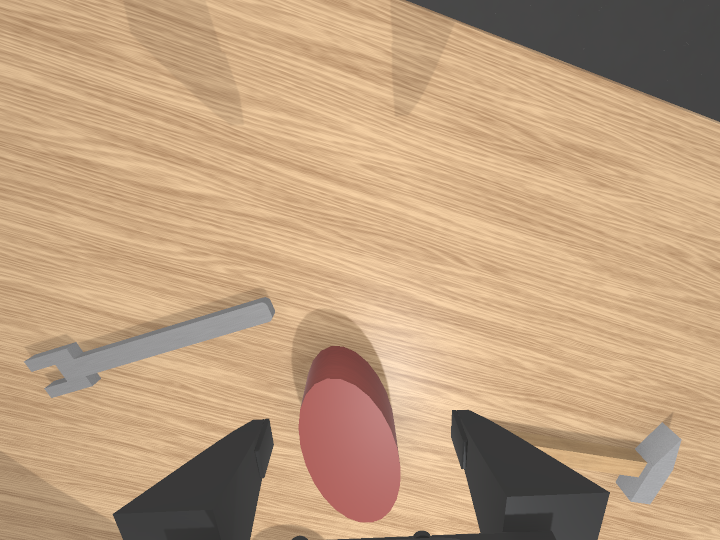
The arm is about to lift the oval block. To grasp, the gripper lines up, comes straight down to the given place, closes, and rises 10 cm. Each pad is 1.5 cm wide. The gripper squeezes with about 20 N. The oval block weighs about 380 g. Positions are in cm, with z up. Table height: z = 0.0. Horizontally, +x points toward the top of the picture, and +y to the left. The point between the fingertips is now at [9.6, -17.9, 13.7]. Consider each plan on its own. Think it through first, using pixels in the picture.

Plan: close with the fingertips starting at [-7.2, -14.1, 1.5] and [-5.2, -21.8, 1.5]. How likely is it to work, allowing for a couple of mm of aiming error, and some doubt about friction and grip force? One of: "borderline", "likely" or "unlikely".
Open fingertips: [318, 469] and [401, 452]
Their height above the table: 1.5 cm
Way in: clear.
The fingers overlap it by 3.0 cm from their tips.
Width at the pads: 6.9 cm
Once gripped, the pads press on it about 10° from head-on.
Weight: about 380 g
Center of mass: [351, 435], 3.9 cm horizontally from the middle of where it's gripped
The pads can hold that.
Answer: likely

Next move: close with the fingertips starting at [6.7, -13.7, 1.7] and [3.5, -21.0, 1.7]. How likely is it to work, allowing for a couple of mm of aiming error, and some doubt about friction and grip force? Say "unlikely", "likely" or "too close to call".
Open fingertips: [306, 341] and [396, 375]
Their height above the table: 1.7 cm
Way in: clear.
The fingers overlap it by 2.8 cm from their tips.
They meet a corner or a slope.
That's too steep for friction to hold.
Answer: unlikely
